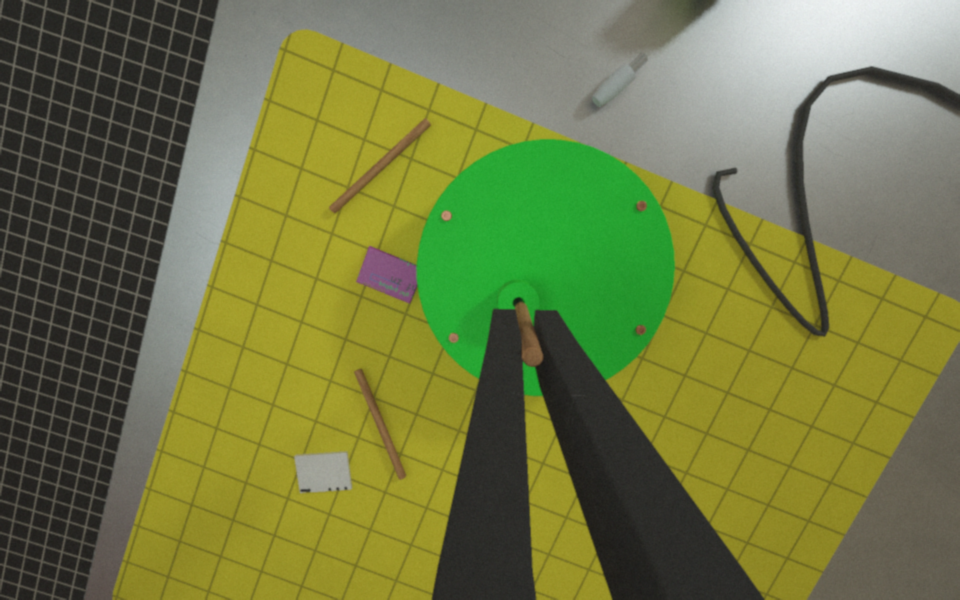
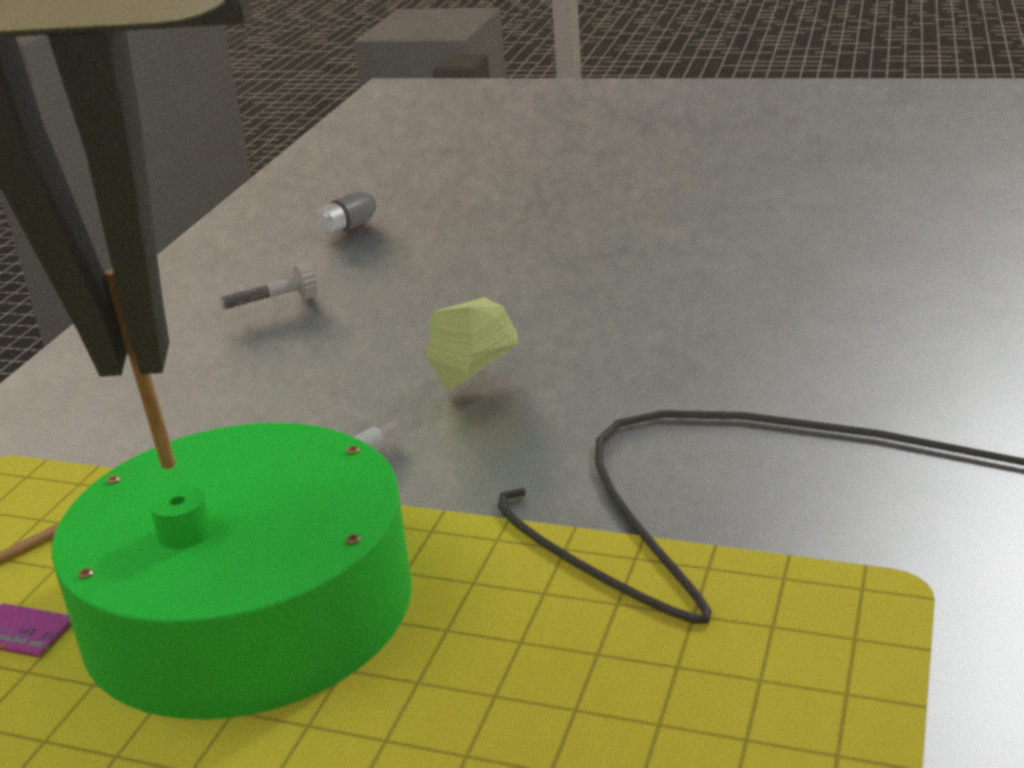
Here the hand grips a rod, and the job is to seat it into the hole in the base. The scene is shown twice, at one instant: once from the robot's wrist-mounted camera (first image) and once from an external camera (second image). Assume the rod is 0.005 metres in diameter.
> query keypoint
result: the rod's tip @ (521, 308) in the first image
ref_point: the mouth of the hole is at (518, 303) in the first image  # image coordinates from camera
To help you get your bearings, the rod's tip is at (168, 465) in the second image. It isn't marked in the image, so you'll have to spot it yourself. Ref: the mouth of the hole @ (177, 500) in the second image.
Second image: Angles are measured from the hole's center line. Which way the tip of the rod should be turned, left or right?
It should be turned to the left.
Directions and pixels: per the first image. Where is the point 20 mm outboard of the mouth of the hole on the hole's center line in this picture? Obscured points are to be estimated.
(522, 310)
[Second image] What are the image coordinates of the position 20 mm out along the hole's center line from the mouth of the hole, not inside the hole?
(164, 450)
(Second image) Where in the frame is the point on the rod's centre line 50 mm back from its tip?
(130, 333)
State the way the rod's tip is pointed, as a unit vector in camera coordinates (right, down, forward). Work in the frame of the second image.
[0.11, 0.87, 0.49]
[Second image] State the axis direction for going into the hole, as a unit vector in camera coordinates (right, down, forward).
[0.08, 0.87, 0.48]
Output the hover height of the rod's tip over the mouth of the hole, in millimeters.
14.0 mm
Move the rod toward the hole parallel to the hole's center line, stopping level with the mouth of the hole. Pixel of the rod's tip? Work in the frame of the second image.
(177, 500)
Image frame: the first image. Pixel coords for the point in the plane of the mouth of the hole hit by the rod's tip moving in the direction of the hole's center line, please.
(518, 303)
